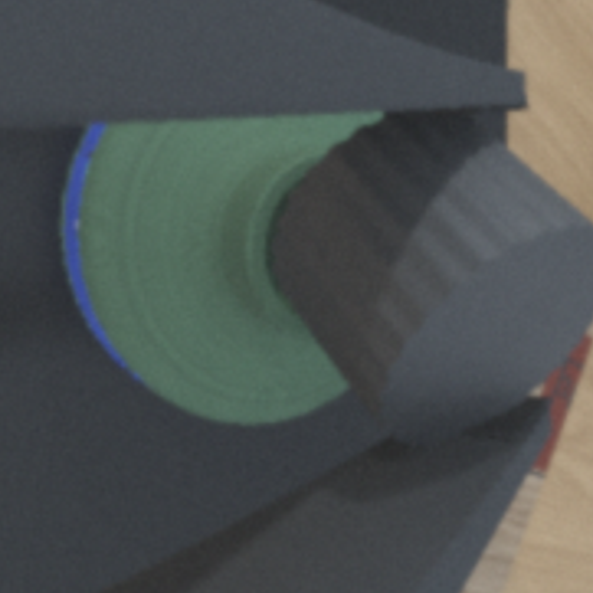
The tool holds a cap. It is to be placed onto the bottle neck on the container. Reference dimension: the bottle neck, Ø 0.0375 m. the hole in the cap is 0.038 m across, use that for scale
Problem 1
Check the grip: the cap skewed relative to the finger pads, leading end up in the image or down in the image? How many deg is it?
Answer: Up, 33°
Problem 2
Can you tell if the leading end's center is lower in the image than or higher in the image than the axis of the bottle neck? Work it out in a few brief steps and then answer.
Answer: Leading end at [389, 217], bottle neck at [335, 248]
Gap along the axis ≈ 21.4 mm
Pushed straight on, it lands at [322, 209]
Its miss has a component of 36.6 px up in the image
Scale that way ≈ 5.29 px/mm
Offset = 36.6 / 5.29 = 6.9 mm
Final answer: Higher
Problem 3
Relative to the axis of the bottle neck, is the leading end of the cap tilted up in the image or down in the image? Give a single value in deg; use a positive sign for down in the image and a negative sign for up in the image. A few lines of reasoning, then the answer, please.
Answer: Leading end at [389, 217]
30 mm back along its center line: [501, 339]
If it were straight, that would be at [519, 230]
The difference has a component of 111.8 px down in the image
At about 6.93 px/mm, that's 111.8 / 6.93 = 16.1 mm
Its rear end leans asin(16.1 / 30) = 32° that way, so its leading end points up in the image
Final answer: -32
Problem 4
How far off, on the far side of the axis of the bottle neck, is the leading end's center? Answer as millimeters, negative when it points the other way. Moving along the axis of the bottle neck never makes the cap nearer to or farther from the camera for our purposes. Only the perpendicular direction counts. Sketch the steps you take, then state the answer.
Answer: Leading end at [389, 217], bottle neck at [335, 248]
Gap along the axis ≈ 21.4 mm
Pushed straight on, it lands at [322, 209]
Its miss has a component of 18.1 px toward the camera
Scale that way ≈ 4.43 px/mm
Offset = 18.1 / 4.43 = 4.1 mm
Final answer: -4.1
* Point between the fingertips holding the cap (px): [493, 257]
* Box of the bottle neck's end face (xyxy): [252, 154, 408, 341]
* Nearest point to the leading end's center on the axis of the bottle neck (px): [403, 260]
